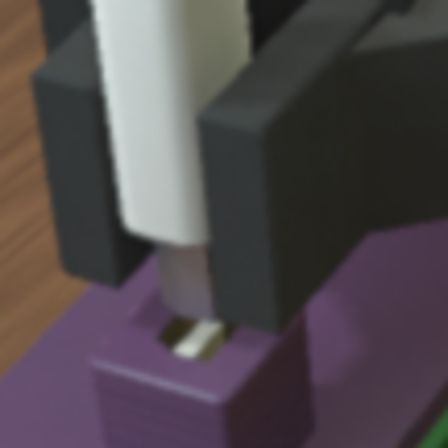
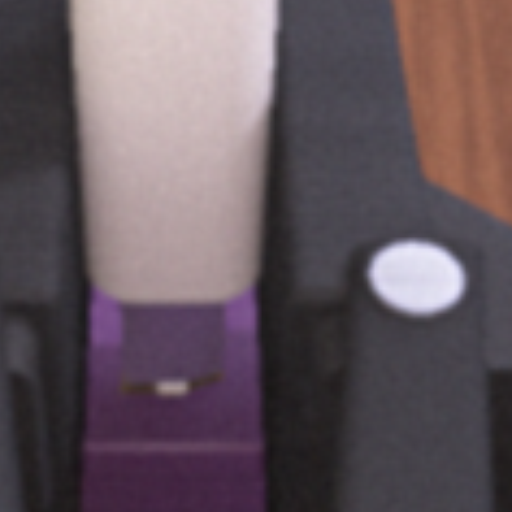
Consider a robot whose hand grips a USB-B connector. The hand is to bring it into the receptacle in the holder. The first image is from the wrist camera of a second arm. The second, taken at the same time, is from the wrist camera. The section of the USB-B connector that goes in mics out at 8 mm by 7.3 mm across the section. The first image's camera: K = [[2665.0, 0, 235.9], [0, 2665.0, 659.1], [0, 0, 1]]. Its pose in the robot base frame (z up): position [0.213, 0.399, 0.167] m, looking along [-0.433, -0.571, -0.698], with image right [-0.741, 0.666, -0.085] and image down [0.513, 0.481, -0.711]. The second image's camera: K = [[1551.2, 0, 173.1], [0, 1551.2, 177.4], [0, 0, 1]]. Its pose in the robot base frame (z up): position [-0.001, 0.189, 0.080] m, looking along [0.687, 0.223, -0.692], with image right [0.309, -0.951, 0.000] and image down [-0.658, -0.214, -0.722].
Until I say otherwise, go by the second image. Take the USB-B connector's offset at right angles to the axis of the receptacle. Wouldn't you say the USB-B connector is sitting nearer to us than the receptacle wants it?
Yes
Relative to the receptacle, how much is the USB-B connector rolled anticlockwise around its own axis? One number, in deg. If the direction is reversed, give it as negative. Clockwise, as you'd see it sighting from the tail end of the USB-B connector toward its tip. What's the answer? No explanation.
0
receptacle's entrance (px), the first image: (197, 331)
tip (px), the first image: (204, 297)
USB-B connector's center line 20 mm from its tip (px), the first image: (186, 142)
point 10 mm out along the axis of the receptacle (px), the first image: (188, 257)
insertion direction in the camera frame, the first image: [0.08, 0.71, 0.70]
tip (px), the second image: (173, 343)
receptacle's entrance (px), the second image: (172, 348)
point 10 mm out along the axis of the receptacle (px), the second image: (171, 259)
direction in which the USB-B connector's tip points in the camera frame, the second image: [0.00, 0.72, 0.69]
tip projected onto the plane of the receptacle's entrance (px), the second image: (173, 370)
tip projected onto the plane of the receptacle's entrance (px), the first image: (206, 320)
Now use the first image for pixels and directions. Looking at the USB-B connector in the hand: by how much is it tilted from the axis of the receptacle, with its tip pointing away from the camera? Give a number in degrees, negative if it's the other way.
0
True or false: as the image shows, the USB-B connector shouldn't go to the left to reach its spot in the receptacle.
False
